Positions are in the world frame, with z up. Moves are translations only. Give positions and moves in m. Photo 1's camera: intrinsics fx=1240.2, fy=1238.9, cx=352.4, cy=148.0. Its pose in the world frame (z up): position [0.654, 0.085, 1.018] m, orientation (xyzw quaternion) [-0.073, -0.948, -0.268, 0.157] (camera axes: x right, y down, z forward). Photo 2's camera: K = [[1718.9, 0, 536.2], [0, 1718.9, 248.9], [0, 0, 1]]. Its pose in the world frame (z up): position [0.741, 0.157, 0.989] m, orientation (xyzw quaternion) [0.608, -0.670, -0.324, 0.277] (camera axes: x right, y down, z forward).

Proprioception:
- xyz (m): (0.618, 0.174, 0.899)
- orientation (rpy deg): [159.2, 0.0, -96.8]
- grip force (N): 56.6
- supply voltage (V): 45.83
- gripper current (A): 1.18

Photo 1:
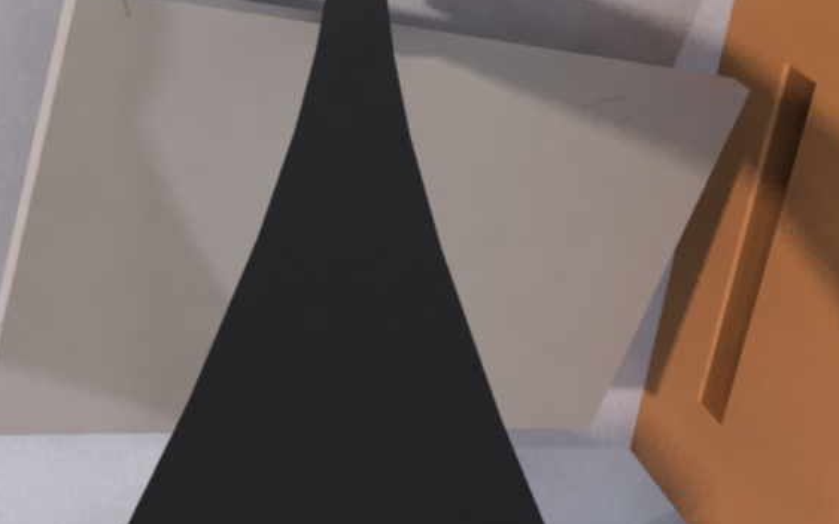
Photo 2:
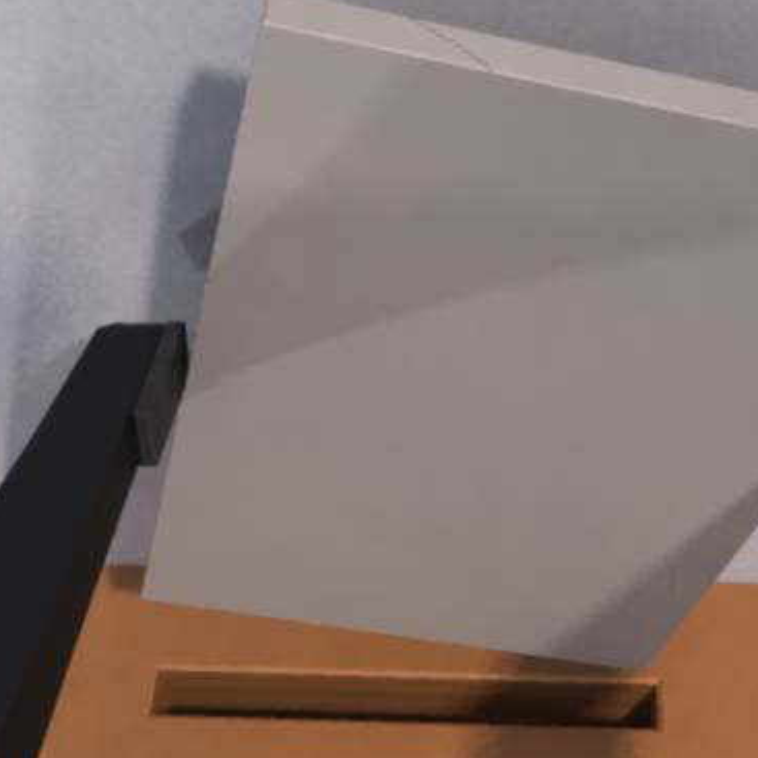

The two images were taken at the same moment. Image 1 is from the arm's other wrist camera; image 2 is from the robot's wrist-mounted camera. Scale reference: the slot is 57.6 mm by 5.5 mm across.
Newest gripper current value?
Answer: 1.18 A
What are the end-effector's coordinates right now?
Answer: (0.618, 0.174, 0.899)
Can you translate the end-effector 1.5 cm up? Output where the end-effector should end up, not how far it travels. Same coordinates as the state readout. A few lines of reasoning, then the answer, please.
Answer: Now at (0.618, 0.174, 0.899)
Move by (0.000, 0.000, 0.015)
x: 0.618 + 0.000 = 0.618
y: 0.174 + 0.000 = 0.174
z: 0.899 + 0.015 = 0.914
=> (0.618, 0.174, 0.914)
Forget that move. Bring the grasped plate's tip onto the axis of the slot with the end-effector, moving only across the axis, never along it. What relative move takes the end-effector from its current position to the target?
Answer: (0.000, 0.000, 0.003)
